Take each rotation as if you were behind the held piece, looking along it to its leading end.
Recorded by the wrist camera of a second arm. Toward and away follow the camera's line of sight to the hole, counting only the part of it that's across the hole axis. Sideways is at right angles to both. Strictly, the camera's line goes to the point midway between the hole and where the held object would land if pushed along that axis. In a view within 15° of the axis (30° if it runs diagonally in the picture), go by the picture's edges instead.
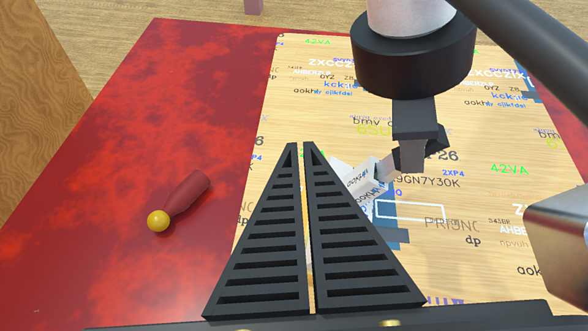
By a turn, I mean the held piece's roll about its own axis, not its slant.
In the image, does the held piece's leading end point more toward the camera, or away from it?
Away

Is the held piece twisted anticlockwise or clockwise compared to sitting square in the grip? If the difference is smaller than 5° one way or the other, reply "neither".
Anticlockwise
